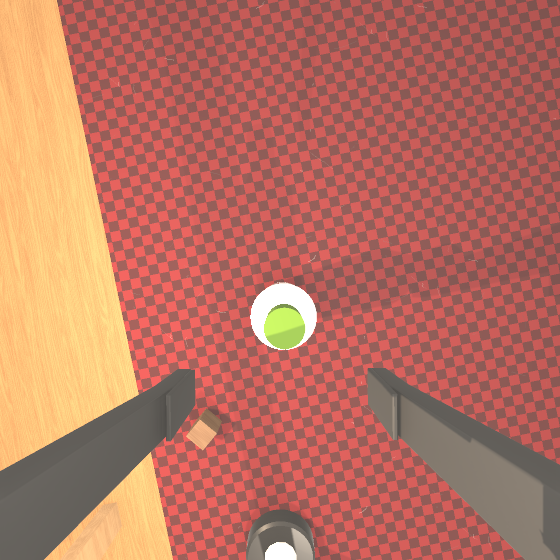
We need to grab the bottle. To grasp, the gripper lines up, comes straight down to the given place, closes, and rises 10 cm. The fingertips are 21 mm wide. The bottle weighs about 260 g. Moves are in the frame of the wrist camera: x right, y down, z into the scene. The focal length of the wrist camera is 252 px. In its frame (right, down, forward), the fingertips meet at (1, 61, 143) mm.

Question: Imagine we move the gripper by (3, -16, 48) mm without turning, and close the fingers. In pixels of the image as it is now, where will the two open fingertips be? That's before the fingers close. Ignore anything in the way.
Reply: (220, 339) and (349, 338)

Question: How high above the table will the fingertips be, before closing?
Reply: 152 mm

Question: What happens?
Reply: It's held firmly, and lifts cleanly.

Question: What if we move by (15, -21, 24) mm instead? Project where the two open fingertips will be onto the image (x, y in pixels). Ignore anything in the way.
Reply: (230, 340) and (377, 339)

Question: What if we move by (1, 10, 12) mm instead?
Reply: (204, 394) and (362, 393)

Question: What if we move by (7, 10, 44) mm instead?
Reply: (225, 375) and (356, 374)

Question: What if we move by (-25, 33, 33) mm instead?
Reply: (176, 413) and (315, 412)
